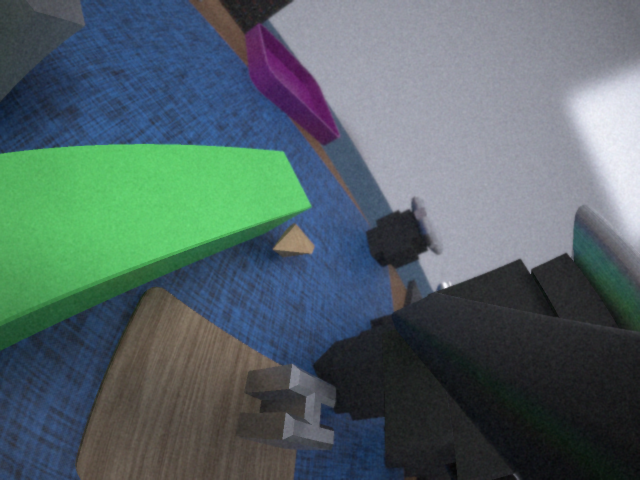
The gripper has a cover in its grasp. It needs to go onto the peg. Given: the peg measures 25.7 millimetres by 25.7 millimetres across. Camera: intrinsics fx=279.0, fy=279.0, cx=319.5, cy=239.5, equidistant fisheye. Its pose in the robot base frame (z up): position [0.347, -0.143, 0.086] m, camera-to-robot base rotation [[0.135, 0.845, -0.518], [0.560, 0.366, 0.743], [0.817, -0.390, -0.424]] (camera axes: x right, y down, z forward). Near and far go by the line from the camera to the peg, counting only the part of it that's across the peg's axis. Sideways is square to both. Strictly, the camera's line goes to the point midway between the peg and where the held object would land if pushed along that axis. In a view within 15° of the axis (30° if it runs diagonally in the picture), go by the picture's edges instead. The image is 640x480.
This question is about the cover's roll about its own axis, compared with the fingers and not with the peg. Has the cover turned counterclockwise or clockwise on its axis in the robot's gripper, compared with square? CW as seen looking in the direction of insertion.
counterclockwise
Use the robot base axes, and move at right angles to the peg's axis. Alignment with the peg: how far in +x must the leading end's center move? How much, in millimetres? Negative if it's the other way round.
-2.7
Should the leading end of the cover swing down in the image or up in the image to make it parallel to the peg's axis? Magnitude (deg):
0°
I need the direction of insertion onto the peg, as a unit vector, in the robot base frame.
[0.00, 0.00, -1.00]
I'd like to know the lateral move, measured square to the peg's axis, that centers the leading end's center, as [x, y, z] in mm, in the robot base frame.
[-2.7, 1.0, 0.0]
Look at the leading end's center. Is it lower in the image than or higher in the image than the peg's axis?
lower
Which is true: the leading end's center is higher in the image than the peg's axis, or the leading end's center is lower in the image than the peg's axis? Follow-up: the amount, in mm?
lower, 2.8 mm
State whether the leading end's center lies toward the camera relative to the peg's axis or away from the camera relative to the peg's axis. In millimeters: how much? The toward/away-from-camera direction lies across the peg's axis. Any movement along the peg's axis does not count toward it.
toward, 0.8 mm
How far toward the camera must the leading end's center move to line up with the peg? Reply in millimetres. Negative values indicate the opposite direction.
-0.8
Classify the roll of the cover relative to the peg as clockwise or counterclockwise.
clockwise
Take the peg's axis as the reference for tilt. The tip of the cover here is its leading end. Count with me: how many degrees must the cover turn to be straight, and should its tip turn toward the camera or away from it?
5 degrees, away from the camera.
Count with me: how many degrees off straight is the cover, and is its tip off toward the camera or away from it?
5 degrees, toward the camera.
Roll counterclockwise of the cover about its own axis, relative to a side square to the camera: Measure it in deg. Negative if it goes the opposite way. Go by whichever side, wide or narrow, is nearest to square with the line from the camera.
-21
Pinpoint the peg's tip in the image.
(317, 409)
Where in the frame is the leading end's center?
(402, 406)
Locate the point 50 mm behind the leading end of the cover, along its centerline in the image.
(572, 349)
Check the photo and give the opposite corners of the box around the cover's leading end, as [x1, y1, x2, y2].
[380, 329, 419, 469]
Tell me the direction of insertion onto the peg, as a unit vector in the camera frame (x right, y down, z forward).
[-0.82, 0.39, 0.42]
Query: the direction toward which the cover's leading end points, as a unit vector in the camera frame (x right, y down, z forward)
[-0.87, 0.35, 0.35]
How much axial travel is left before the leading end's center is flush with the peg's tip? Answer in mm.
29.6 mm
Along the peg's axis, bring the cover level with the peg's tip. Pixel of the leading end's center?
(316, 417)
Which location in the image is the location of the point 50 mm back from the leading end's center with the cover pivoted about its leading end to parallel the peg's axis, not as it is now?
(577, 348)
